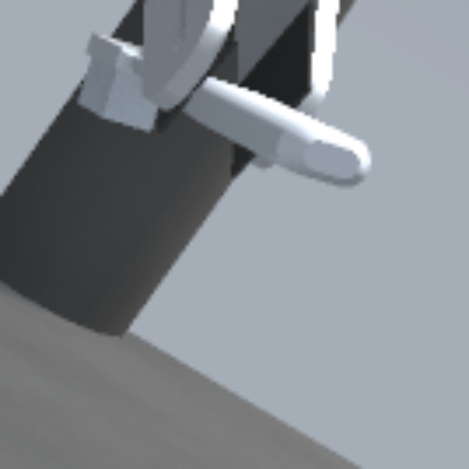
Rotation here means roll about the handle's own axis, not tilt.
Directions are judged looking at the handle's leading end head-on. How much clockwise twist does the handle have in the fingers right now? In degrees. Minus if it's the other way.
-14
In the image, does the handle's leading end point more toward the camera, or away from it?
toward
